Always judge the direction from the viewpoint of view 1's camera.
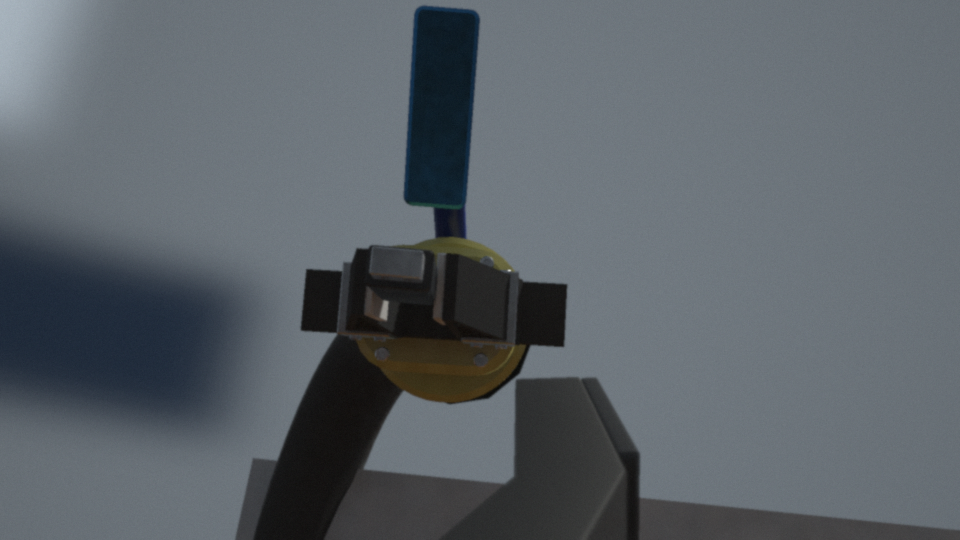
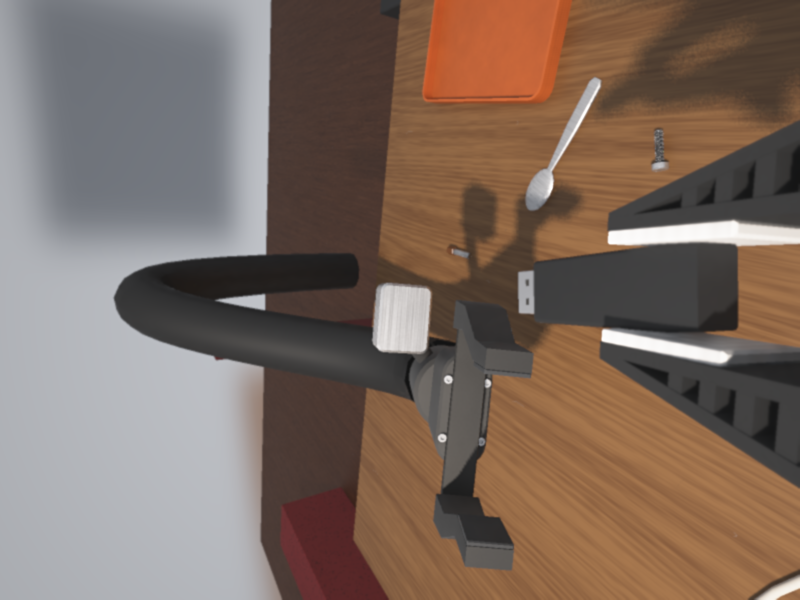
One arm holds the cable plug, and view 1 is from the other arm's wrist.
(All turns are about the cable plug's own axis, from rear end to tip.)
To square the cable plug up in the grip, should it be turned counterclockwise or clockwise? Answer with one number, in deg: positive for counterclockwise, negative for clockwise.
+2
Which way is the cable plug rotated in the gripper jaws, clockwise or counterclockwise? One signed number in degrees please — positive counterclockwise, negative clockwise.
-2
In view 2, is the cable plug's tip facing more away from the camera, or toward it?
Away
